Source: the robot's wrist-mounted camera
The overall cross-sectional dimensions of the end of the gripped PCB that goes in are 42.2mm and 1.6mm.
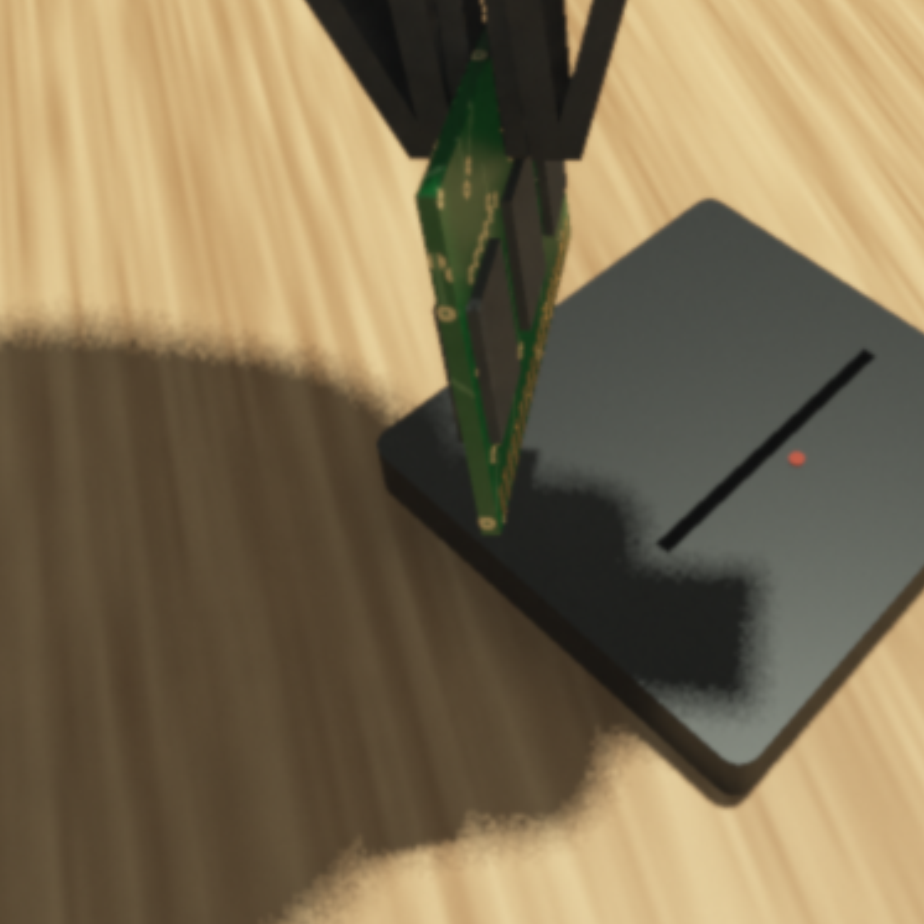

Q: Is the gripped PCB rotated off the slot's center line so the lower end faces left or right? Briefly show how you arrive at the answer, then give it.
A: Lower end at (532, 367)
30 mm back along its center line: (495, 117)
If it were straight, that would be at (518, 142)
The difference has a component of 28.3 px left
At about 11.79 px/mm, that's 28.3 / 11.79 = 2.4 mm
Its rear end leans asin(2.4 / 30) = 5° that way, so its lower end points right
Answer: right
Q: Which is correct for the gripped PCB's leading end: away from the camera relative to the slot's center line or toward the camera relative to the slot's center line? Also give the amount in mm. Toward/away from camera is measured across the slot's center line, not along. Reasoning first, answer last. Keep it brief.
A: Lower end at (532, 367), slot at (773, 443)
Gap along the axis ≈ 36.6 mm
Pushed straight in, it lands at (545, 562)
Its miss has a component of 126.9 px toward the camera
Scale that way ≈ 6.81 px/mm
Offset = 126.9 / 6.81 = 18.6 mm
Answer: 18.6 mm toward
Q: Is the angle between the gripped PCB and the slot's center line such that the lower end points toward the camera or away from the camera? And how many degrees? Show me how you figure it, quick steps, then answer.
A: Lower end at (532, 367)
30 mm back along its center line: (495, 117)
If it were straight, that would be at (518, 142)
The difference has a component of 26.4 px away from the camera
At about 7.72 px/mm, that's 26.4 / 7.72 = 3.4 mm
Its rear end leans asin(3.4 / 30) = 7° that way, so its lower end points toward the camera
Answer: 7° toward
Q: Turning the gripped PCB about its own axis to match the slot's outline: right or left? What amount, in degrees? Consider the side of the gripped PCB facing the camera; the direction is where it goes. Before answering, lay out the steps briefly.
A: Across its lower end, its midline runs from (524, 367) to (540, 367)
Matched to the slot, that would run from (527, 364) to (538, 371)
So it's rolled about 38° right
Answer: 38° left
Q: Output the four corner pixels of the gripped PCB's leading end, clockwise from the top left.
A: (557, 237), (571, 238), (501, 534), (483, 534)
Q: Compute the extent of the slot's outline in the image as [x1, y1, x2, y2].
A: [655, 348, 876, 553]
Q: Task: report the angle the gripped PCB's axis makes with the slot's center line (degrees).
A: 8
